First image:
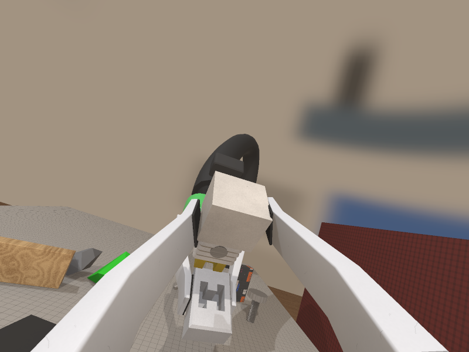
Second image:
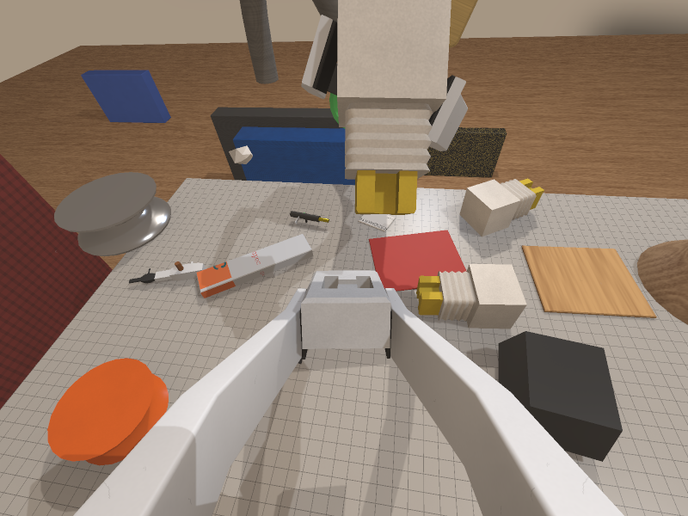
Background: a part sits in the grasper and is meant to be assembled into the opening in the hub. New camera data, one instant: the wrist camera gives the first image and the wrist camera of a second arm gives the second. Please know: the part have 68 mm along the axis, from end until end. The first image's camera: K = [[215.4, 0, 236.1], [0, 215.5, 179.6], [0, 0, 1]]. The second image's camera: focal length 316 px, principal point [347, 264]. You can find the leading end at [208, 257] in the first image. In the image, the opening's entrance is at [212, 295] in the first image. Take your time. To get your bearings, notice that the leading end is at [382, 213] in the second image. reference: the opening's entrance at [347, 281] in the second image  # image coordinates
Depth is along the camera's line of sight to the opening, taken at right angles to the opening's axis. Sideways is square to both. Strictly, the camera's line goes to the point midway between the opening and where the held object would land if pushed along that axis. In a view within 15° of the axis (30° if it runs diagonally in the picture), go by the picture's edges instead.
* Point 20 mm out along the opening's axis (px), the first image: [220, 281]
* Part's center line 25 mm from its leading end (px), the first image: [219, 237]
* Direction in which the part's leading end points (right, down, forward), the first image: [-0.37, 0.76, 0.53]
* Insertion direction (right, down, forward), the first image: [-0.38, 0.79, 0.47]
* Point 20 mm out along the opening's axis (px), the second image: [347, 237]
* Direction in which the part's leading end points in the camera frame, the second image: [-0.01, 0.99, 0.13]
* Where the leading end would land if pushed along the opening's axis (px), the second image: [381, 288]
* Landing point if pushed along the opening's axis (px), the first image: [196, 280]

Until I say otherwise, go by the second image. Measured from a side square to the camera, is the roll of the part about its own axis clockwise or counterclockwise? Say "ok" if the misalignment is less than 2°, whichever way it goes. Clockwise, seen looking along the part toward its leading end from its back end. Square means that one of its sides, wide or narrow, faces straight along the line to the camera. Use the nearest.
Counterclockwise

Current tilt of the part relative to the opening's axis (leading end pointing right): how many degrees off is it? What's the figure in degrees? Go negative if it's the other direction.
-1

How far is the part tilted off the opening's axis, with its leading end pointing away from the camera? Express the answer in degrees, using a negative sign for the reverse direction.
-4

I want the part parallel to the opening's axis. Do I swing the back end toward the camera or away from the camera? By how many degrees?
Toward, 4°

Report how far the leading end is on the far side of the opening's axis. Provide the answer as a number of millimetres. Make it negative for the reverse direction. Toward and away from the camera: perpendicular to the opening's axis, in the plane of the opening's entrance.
-10

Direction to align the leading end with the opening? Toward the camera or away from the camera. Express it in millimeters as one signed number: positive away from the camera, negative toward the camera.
10

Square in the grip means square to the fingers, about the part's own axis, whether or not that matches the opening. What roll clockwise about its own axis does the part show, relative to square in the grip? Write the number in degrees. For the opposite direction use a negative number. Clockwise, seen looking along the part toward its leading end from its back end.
0
